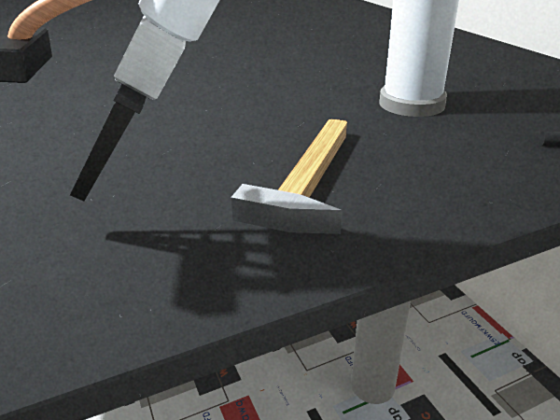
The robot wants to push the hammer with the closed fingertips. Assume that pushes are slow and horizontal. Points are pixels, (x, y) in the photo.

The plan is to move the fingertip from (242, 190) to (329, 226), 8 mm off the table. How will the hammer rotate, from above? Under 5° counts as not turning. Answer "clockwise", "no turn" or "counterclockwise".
clockwise
